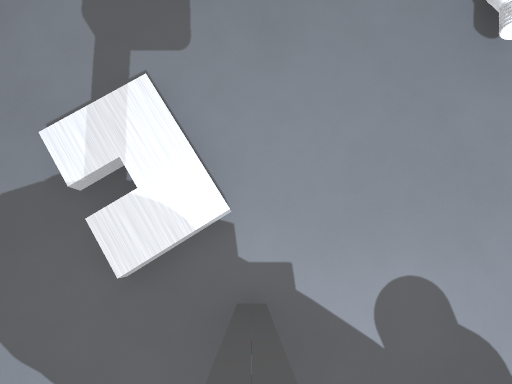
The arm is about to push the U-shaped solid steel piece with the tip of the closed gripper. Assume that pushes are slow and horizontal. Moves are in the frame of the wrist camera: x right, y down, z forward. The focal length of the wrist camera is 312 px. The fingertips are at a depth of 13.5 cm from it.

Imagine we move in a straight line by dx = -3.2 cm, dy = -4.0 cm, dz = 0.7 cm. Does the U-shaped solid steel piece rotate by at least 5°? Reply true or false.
false
